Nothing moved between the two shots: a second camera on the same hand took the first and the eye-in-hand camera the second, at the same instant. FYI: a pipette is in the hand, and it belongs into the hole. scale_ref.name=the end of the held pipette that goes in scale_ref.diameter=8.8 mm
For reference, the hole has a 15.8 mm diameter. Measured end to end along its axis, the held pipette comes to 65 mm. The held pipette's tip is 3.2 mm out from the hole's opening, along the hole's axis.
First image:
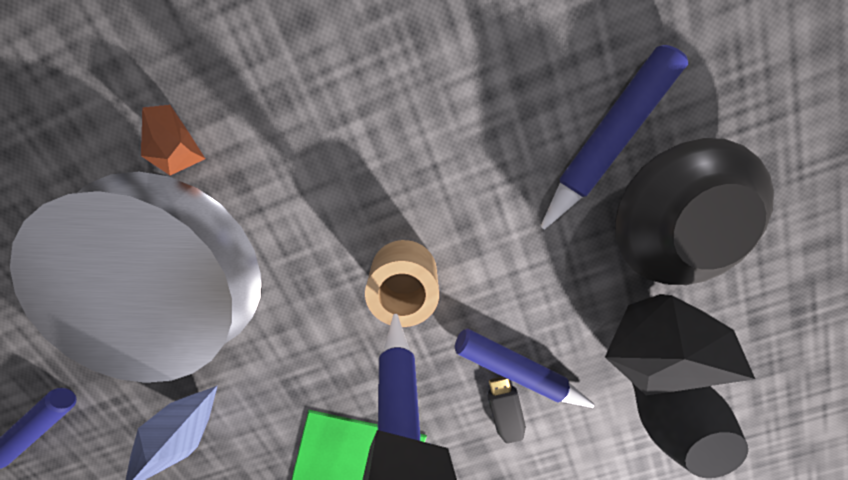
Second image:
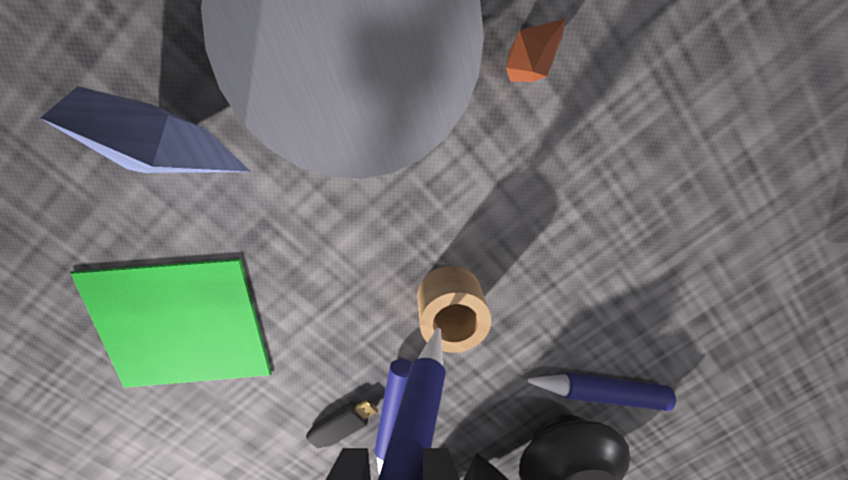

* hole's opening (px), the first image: (402, 295)
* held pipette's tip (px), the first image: (395, 315)
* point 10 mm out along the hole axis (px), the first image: (400, 310)
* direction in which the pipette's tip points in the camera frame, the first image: [-0.08, -0.61, 0.79]
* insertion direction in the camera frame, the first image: [-0.01, -0.35, 0.94]
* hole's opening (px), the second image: (455, 323)
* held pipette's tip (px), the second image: (438, 329)
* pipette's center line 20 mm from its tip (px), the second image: (426, 378)
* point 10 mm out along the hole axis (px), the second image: (459, 342)
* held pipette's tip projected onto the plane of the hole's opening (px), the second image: (437, 324)
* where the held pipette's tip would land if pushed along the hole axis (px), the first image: (395, 310)
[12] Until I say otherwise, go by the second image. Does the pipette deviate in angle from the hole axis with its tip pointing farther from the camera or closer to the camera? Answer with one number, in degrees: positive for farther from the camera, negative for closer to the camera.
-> -7.0
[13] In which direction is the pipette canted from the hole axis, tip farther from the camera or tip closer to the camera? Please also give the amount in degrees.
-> 7.0° closer
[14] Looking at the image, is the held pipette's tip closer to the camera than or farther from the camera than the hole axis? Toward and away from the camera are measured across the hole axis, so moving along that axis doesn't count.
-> closer
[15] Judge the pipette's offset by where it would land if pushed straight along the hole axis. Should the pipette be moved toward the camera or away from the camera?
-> away from the camera
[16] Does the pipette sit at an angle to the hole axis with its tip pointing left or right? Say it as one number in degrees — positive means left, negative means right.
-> -16.4
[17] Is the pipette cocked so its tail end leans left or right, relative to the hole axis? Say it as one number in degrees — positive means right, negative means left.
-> -16.4
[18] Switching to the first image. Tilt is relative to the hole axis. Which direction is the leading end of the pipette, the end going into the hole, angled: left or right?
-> left
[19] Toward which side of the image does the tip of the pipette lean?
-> Left
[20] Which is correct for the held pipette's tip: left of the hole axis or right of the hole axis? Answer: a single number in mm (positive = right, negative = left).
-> -1.6
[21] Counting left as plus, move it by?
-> -1.6 mm
